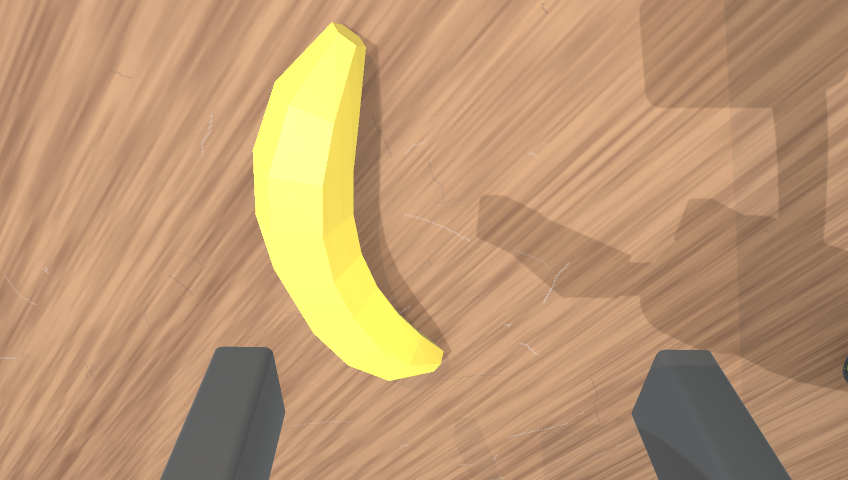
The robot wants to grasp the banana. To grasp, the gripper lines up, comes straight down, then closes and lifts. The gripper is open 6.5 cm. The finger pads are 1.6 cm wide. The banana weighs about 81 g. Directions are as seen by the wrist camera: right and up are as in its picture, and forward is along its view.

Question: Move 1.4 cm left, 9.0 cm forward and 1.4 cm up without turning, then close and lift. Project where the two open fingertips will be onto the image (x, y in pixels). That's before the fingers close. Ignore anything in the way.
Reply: (312, 272) and (494, 274)

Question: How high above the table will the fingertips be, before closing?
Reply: 2.2 cm

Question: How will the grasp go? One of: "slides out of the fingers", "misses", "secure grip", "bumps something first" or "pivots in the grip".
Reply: bumps something first

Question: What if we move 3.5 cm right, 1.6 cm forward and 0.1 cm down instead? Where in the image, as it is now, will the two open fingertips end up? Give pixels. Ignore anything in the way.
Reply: (468, 364) and (772, 366)

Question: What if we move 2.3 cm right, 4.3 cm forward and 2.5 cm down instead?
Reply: (415, 432) and (660, 432)

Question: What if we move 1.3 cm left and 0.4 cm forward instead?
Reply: (215, 375) and (564, 377)

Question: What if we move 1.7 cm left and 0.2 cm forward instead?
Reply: (191, 378) and (546, 379)

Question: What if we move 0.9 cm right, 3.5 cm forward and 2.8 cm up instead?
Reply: (355, 229) and (615, 233)

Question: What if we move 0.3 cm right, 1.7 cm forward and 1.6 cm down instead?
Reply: (315, 437) and (620, 437)
